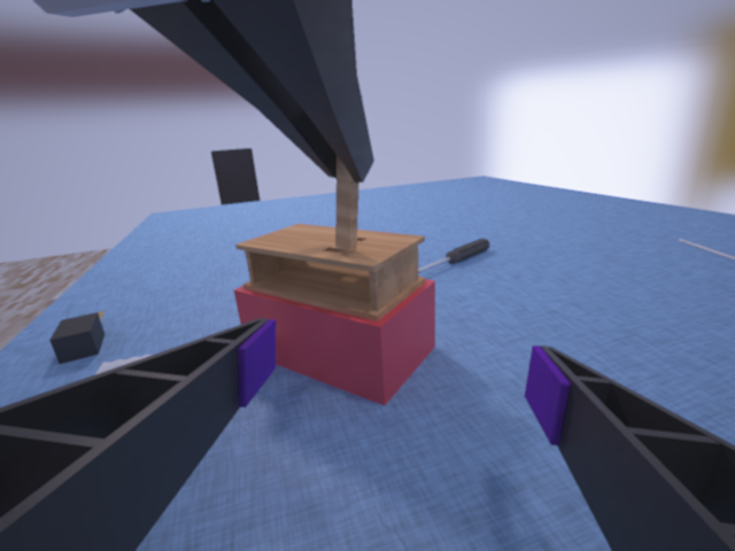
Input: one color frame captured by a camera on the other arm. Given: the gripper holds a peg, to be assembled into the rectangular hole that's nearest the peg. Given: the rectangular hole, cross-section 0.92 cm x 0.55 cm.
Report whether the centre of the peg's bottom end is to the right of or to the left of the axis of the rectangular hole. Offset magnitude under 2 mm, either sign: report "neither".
Right
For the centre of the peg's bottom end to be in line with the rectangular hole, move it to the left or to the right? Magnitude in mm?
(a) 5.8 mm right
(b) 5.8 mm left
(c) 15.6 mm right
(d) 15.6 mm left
b
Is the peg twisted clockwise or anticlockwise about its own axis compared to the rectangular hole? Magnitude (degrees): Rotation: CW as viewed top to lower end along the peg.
Unclear from this view: probably between 16.0° clockwise and 12.0° anticlockwise. A closer look or another angle would help.
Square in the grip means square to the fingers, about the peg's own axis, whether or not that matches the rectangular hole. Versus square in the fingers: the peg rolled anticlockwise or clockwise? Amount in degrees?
Can't tell exactly from this view: probably between 15.0° clockwise and 13.0° anticlockwise. A closer look or another angle would help.
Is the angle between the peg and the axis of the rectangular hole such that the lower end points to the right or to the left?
Left
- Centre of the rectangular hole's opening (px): [333, 249]
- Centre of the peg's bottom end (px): [345, 247]
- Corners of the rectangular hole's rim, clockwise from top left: [321, 250], [329, 247], [344, 249], [337, 252]
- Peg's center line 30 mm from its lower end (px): [347, 181]
